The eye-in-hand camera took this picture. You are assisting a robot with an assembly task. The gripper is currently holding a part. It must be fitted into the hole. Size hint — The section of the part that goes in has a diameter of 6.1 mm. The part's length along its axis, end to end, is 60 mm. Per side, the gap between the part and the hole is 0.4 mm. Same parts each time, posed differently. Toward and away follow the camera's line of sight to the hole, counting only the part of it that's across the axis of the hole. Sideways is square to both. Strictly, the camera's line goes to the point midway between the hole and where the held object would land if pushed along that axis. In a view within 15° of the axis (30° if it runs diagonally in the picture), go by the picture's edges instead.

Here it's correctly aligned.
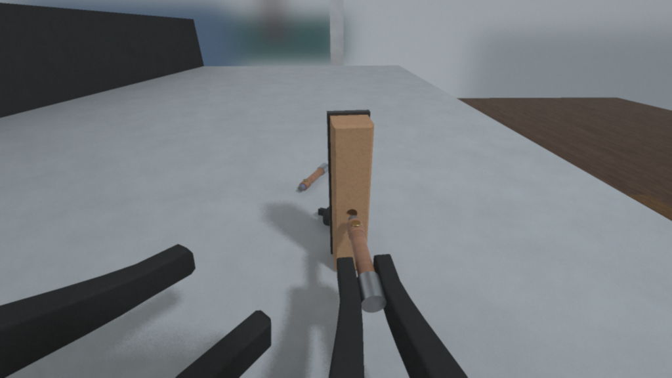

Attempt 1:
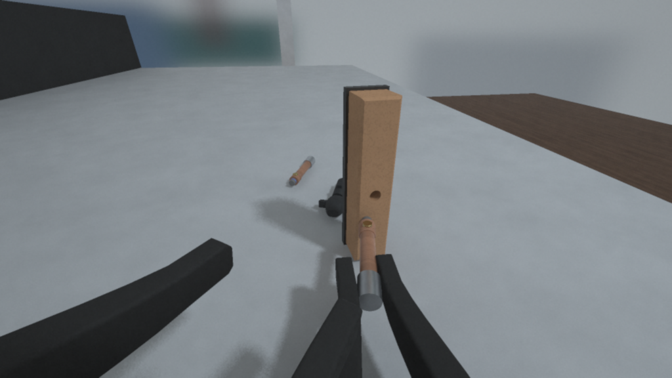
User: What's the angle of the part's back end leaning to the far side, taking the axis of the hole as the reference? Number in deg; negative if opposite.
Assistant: -12
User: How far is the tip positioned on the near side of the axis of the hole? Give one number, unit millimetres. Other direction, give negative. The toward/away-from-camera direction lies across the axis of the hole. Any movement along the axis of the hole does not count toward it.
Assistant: -10.7
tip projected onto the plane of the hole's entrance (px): (366, 219)

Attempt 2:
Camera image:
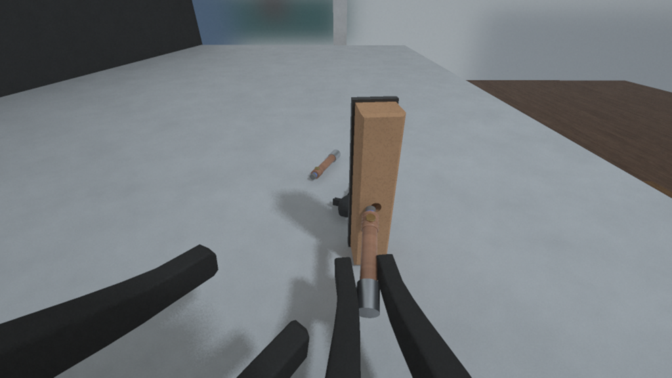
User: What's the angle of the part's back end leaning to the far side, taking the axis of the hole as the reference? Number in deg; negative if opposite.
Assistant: 7
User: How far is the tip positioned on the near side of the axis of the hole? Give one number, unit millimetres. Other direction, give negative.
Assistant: 1.0
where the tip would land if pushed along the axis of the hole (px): (370, 208)

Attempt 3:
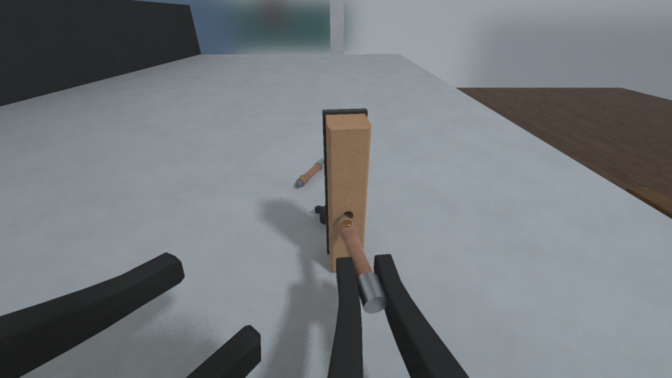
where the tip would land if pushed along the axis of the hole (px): (342, 216)

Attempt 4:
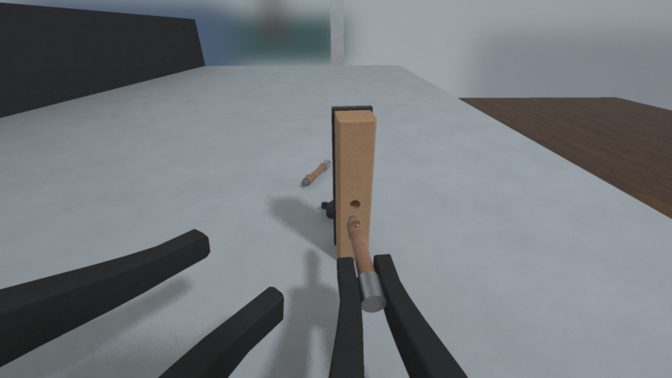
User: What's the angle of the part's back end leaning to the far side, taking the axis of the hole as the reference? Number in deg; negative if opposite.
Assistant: 0
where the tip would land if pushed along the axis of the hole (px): (349, 205)

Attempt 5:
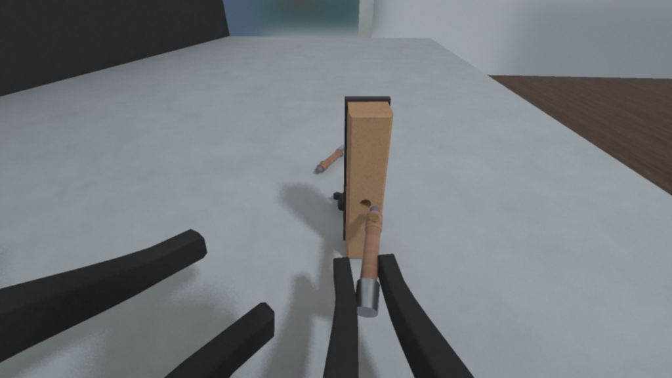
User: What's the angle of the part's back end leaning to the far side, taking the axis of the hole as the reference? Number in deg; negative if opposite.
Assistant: 7
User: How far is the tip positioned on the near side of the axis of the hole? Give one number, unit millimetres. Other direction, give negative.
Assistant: 0.6
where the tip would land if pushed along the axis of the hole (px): (373, 202)

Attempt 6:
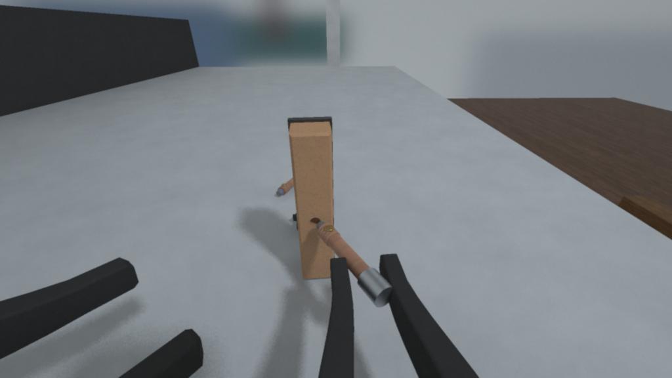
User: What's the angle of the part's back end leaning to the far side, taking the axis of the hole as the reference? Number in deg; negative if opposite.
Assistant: -1
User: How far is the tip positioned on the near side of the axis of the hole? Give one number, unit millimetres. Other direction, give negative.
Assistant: 1.8
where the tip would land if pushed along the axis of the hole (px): (320, 219)

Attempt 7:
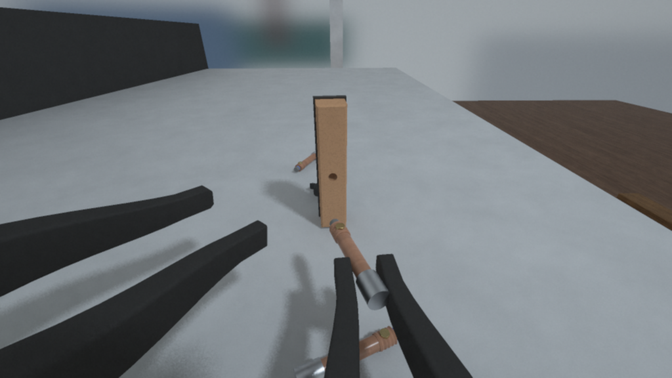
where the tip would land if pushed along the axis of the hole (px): (328, 177)
